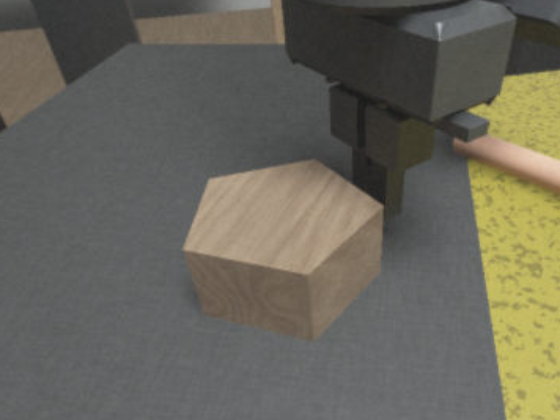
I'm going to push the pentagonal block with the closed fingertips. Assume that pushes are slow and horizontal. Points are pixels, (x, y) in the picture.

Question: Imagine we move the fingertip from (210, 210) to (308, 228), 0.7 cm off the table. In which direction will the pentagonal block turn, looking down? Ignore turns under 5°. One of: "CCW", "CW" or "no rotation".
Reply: CW

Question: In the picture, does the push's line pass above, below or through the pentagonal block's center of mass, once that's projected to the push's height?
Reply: Above it

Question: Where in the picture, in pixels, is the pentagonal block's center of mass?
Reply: (284, 243)

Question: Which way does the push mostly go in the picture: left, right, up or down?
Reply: right
